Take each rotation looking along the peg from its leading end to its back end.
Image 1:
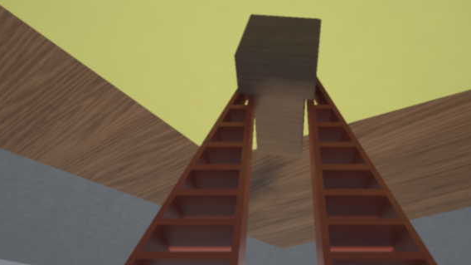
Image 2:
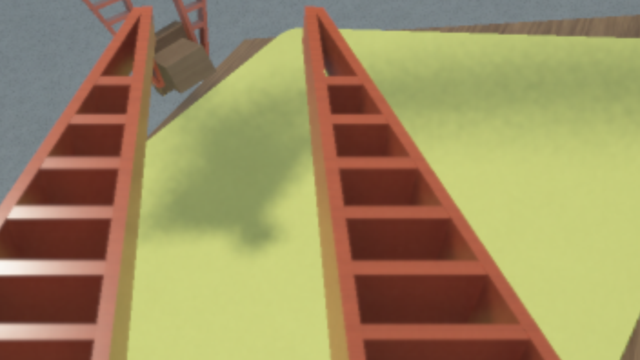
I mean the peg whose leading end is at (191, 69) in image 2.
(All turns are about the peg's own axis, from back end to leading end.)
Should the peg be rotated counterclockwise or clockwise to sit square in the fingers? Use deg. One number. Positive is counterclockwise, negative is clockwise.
-8
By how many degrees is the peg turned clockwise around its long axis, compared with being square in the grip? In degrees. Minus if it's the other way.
-8
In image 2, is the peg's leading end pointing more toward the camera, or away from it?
Toward
